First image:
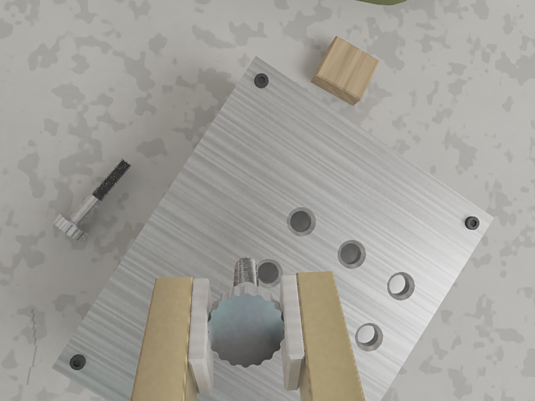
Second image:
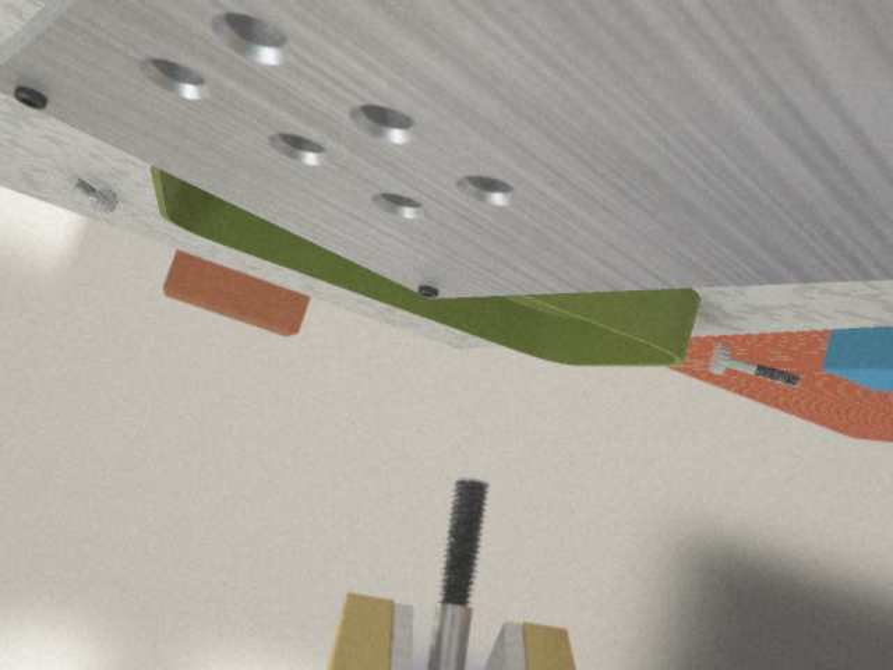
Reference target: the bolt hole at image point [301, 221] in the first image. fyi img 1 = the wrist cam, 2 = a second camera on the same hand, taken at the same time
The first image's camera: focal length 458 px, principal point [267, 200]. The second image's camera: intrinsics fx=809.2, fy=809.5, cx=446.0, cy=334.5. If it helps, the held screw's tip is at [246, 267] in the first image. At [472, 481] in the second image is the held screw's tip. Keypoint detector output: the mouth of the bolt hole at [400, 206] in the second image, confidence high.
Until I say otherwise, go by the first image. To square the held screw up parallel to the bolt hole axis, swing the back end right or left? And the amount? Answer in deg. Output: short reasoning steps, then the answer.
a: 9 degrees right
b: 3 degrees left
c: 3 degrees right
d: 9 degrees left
Tip at [246, 267]
30 mm back along its center line: [246, 326]
If it were straight, that would be at [255, 298]
The difference has a component of 9.6 px left
At about 6.5 px/mm, that's 9.6 / 6.5 = 1.5 mm
Its back end leans asin(1.5 / 30) = 3° that way, so its tip points right
=> c
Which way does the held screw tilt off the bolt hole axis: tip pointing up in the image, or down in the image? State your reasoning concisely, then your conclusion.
Tip at [246, 267]
30 mm back along its center line: [246, 326]
If it were straight, that would be at [255, 298]
The difference has a component of 28.6 px down in the image
At about 6.47 px/mm, that's 28.6 / 6.47 = 4.4 mm
Its back end leans asin(4.4 / 30) = 8° that way, so its tip points up in the image
=> Up
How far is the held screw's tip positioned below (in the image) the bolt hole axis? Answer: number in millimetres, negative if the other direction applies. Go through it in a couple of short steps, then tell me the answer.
Tip at [246, 267], bolt hole at [301, 221]
Gap along the axis ≈ 37.9 mm
Pushed straight in, it lands at [239, 246]
Its miss has a component of 24.5 px down in the image
Scale that way ≈ 3.29 px/mm
Offset = 24.5 / 3.29 = 7.4 mm
=> +7.4
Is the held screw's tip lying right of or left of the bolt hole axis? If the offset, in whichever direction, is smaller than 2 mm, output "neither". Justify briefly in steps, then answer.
Tip at [246, 267], bolt hole at [301, 221]
Gap along the axis ≈ 37.9 mm
Pushed straight in, it lands at [239, 246]
Its miss has a component of 61.6 px left
Scale that way ≈ 3.28 px/mm
Offset = 61.6 / 3.28 = 18.8 mm
=> Left
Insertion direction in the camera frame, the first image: [-0.10, -0.02, 1.00]
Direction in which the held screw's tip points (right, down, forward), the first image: [-0.05, -0.16, 0.99]
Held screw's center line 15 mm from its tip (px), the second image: [456, 594]
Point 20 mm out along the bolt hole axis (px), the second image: [367, 330]
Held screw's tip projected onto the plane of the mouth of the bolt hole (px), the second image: [529, 226]
